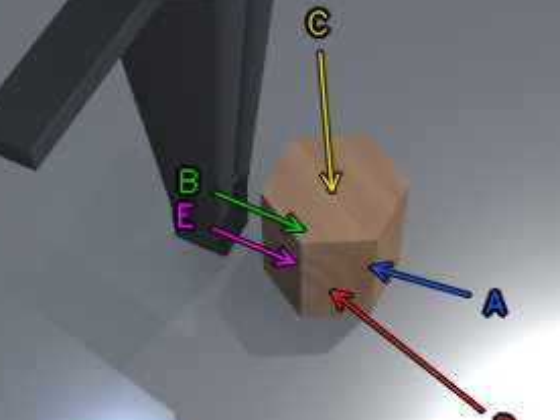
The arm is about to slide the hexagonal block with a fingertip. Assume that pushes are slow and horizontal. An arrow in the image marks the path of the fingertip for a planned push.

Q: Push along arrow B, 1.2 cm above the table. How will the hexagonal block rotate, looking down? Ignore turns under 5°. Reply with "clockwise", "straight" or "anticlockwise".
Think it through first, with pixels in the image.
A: The push goes from (214, 192) to (302, 229).
In the image, it goes mostly right.
The center of mass is at (332, 228). Projected to the push's height, it's at (332, 241).
The push's line passes through the center of mass.
Pushing right, through the center of mass, slides it with almost no turn.
Answer: straight
